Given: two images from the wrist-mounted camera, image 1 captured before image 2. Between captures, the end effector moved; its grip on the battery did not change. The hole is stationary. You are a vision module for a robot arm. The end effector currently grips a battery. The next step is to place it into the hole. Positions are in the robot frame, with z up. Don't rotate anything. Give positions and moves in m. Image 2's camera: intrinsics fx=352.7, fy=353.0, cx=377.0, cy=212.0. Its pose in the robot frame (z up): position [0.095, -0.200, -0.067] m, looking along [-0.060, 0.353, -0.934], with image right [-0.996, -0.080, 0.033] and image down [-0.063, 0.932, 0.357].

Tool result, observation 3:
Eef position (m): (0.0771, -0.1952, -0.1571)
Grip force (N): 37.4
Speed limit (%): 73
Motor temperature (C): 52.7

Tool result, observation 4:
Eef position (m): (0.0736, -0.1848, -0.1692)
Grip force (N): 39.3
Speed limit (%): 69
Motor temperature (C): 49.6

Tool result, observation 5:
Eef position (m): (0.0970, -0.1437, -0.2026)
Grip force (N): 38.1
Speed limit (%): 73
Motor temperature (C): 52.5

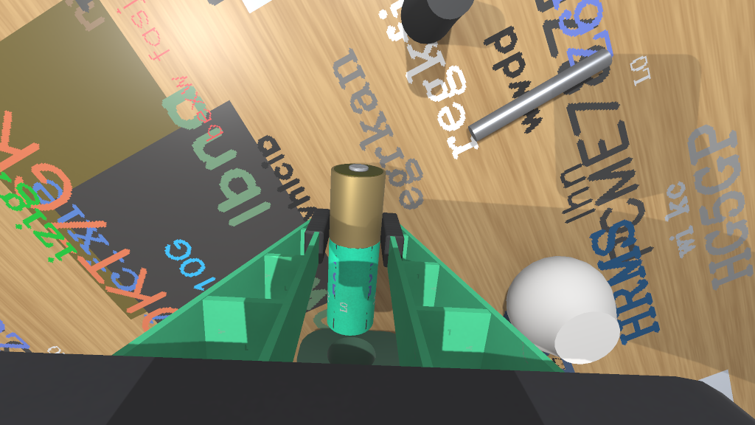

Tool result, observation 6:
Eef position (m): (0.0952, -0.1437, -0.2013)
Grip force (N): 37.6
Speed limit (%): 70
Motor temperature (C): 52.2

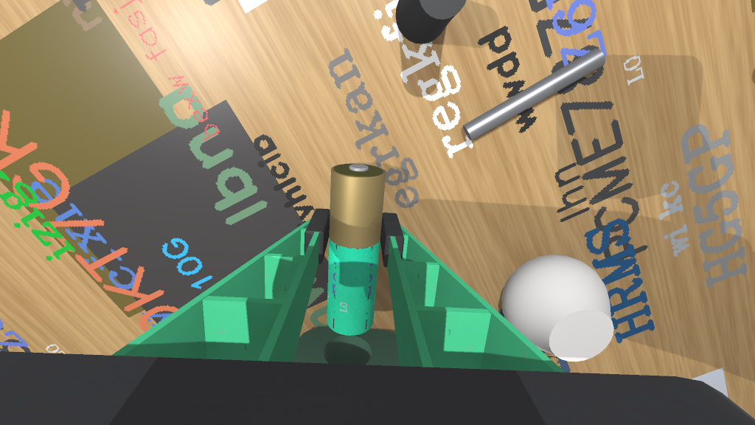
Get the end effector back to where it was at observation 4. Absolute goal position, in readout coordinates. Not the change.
(0.0736, -0.1848, -0.1692)
